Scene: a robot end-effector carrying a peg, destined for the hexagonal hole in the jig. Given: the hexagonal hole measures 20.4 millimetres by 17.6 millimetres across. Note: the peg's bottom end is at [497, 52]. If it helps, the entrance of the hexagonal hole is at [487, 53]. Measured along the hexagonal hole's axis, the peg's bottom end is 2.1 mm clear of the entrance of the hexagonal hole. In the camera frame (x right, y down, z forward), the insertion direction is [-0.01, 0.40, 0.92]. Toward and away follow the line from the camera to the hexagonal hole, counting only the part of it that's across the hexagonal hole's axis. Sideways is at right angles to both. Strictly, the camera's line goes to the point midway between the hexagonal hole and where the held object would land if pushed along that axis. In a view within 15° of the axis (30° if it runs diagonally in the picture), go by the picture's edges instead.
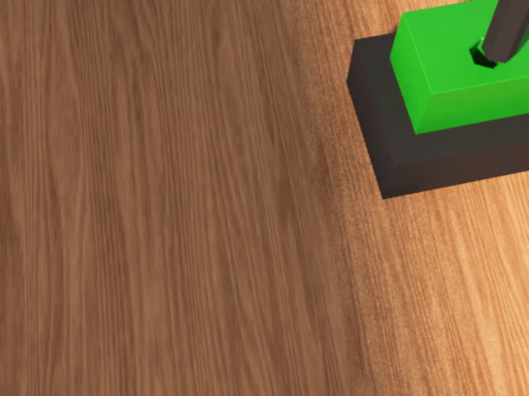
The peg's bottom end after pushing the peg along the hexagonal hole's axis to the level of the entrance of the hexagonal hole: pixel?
[496, 54]
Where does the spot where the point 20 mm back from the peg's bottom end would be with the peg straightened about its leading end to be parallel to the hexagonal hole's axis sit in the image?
[508, 30]
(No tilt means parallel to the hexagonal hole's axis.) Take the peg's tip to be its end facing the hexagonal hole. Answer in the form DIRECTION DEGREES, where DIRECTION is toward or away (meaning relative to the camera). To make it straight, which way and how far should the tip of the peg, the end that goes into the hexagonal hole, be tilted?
away 5
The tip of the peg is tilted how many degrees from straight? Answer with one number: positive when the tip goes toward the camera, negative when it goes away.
+5°
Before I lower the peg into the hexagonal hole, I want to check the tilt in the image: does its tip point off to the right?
Yes
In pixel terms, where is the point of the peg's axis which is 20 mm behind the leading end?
[507, 27]
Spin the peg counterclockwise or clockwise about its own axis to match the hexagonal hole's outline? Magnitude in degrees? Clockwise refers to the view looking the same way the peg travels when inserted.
2 deg clockwise
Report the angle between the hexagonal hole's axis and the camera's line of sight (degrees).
39
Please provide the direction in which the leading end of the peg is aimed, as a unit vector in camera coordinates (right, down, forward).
[0.00, 0.50, 0.86]
